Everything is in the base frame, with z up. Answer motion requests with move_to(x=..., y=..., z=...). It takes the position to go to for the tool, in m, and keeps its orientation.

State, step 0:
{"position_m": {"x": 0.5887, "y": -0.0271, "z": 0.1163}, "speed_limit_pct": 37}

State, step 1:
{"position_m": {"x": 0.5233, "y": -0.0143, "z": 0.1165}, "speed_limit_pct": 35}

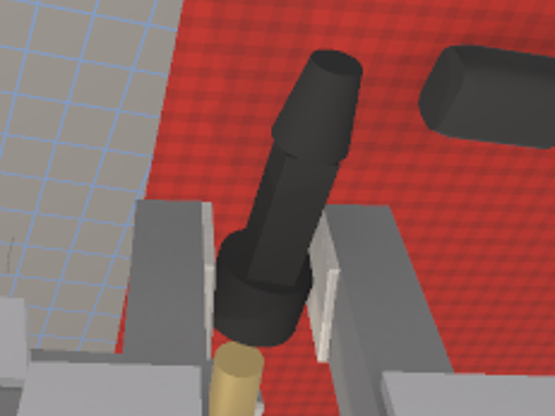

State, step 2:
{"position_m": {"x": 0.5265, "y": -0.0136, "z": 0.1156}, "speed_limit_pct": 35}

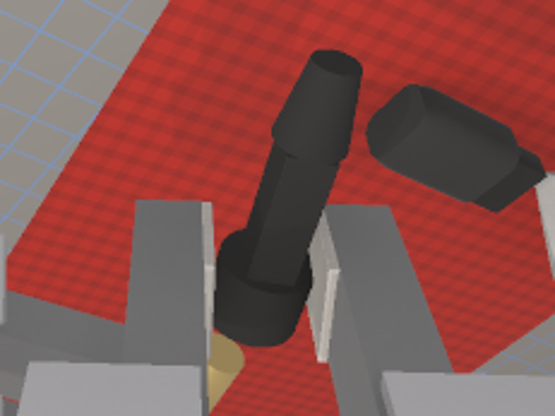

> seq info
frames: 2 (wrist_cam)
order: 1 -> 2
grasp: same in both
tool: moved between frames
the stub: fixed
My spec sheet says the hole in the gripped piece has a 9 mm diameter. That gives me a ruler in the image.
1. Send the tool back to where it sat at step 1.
move_to(x=0.5233, y=-0.0143, z=0.1165)
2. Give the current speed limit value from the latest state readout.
35%
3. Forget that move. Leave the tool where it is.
move_to(x=0.5265, y=-0.0136, z=0.1156)
